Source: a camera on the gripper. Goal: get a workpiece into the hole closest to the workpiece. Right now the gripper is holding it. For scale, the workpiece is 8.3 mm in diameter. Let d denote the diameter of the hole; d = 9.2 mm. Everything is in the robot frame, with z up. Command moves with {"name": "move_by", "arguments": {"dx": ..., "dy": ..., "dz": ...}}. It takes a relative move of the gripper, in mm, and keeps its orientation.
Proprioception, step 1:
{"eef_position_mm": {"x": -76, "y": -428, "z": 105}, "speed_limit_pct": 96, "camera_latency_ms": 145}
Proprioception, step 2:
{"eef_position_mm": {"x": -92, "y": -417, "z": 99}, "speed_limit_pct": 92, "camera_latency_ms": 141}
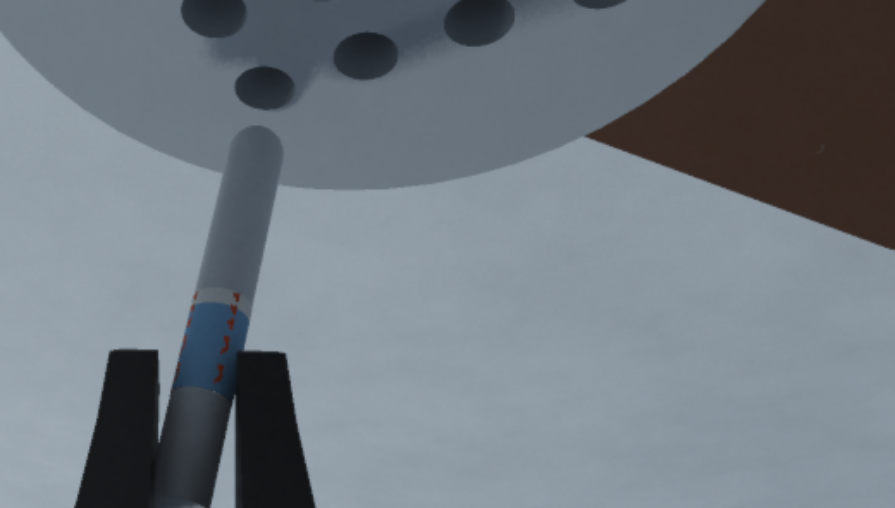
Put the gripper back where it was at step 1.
{"name": "move_by", "arguments": {"dx": 16, "dy": -11, "dz": 6}}
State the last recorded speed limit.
92%
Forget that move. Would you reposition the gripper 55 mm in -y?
{"name": "move_by", "arguments": {"dx": 0, "dy": -55, "dz": 0}}
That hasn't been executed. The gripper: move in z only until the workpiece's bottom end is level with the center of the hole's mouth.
{"name": "move_by", "arguments": {"dx": 0, "dy": 0, "dz": -6}}
